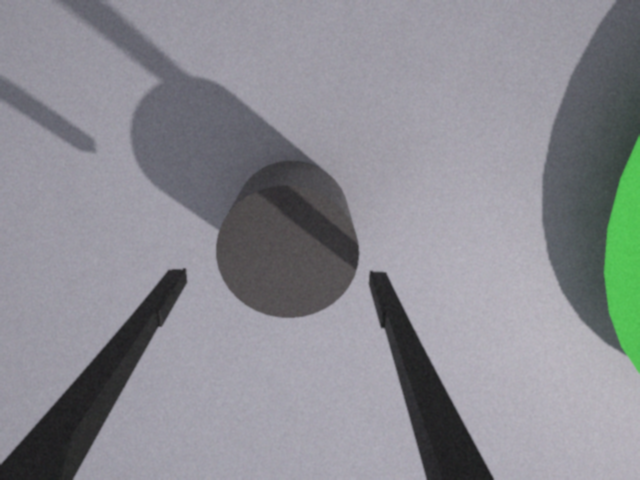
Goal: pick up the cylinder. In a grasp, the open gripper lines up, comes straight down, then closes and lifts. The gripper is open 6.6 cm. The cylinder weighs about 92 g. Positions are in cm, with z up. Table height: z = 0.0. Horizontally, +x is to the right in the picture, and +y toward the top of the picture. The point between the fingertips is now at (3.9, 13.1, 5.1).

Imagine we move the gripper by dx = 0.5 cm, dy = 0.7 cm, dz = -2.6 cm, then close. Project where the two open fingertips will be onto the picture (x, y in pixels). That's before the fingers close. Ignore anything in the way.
(213, 232) and (374, 234)

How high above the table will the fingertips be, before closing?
2.6 cm

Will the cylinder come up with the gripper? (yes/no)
yes
